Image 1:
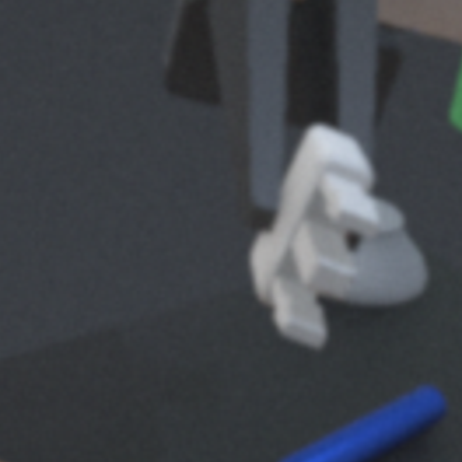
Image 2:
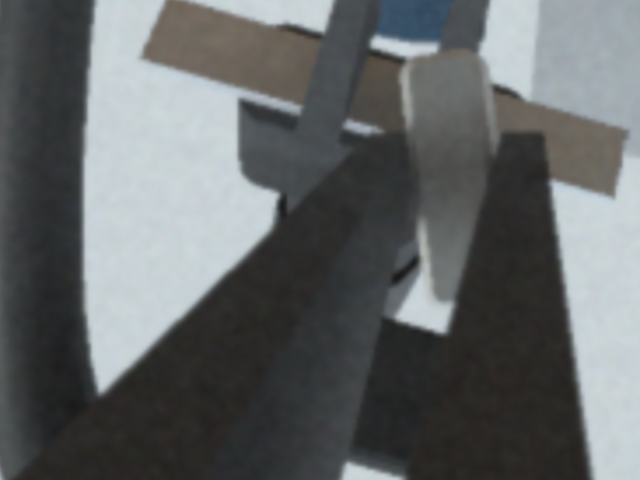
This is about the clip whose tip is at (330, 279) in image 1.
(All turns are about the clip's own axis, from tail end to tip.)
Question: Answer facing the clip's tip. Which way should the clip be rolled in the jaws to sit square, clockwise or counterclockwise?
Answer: Counterclockwise
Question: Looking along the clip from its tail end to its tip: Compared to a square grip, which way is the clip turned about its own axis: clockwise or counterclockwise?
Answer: Counterclockwise
